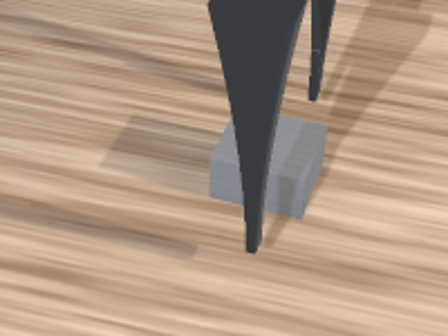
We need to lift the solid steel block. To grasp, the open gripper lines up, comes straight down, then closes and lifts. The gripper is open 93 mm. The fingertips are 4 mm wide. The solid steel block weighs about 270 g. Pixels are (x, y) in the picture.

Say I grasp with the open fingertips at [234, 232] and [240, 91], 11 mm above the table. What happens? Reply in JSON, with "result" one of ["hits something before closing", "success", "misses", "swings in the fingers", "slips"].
{"result": "success"}
